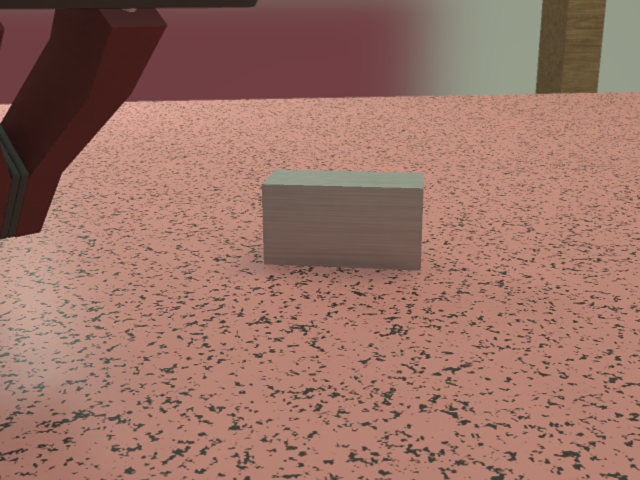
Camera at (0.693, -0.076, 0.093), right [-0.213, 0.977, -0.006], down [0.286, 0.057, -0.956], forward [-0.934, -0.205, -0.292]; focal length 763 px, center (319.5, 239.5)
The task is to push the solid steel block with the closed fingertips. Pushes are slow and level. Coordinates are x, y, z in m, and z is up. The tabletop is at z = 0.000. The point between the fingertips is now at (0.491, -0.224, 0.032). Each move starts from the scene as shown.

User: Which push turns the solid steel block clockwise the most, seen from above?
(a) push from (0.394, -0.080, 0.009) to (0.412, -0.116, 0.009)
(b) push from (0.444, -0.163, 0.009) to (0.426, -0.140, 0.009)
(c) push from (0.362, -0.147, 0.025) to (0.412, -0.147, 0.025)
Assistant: (b)

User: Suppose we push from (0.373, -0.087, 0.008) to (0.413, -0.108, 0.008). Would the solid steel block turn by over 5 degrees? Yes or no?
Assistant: Yes

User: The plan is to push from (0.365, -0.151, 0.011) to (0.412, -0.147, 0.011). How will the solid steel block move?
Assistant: It slides, and turns counterclockwise by about 50° (seen from above).
